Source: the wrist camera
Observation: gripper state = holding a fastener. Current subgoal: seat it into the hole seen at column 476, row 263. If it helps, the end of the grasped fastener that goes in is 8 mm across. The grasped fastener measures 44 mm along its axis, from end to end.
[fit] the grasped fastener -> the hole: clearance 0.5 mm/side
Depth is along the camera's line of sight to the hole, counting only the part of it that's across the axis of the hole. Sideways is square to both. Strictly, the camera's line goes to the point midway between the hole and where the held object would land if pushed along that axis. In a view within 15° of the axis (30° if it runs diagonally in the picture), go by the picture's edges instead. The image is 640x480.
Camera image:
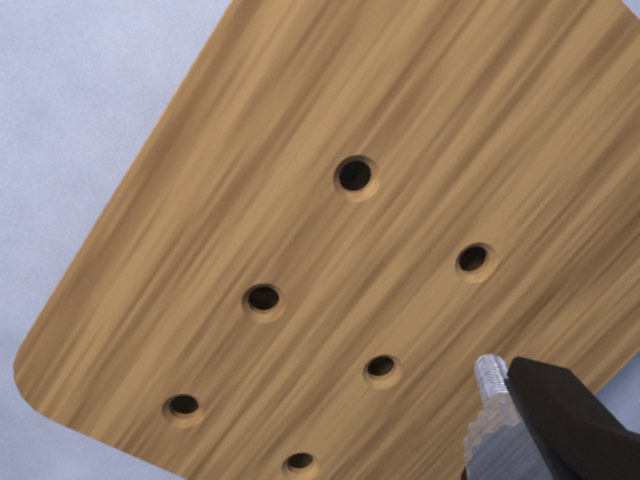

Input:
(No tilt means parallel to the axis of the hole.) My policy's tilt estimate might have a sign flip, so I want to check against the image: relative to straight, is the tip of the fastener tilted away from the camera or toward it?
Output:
The tip is tilted away from the camera.

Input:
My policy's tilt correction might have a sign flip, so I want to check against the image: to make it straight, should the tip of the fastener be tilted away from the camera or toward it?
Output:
The tip should be tilted toward the camera.

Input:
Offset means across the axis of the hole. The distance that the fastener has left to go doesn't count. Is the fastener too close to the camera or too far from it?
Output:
Too far

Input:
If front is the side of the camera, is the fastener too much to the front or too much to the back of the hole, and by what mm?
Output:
Too much to the back, 11 mm.

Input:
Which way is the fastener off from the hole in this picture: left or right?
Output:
left

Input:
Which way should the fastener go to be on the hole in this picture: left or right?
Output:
right

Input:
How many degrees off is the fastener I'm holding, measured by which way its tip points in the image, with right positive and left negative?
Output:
6°

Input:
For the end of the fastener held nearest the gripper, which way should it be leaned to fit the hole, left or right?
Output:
right
